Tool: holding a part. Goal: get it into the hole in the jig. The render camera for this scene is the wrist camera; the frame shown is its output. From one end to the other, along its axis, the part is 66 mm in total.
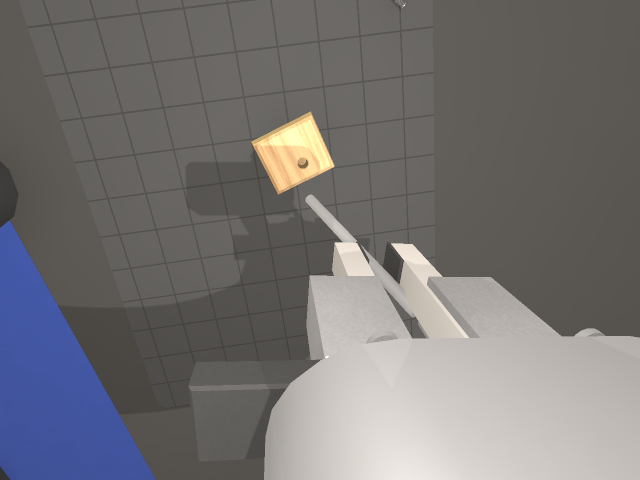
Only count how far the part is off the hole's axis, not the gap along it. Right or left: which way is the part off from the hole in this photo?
It's off to the right.
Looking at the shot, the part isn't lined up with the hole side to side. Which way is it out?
Right
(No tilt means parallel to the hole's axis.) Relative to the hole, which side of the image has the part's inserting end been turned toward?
Left
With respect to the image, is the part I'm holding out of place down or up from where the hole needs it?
down
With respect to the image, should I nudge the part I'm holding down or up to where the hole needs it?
up
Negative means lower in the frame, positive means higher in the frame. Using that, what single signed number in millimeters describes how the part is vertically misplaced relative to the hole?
-13.0 mm
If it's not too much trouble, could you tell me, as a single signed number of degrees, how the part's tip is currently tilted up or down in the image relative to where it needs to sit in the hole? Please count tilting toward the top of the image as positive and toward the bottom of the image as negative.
+21.2°
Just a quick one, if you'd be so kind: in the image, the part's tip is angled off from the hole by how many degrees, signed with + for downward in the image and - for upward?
-21.2°
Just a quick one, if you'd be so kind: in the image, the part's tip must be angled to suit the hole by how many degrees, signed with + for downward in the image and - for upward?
+21.2°
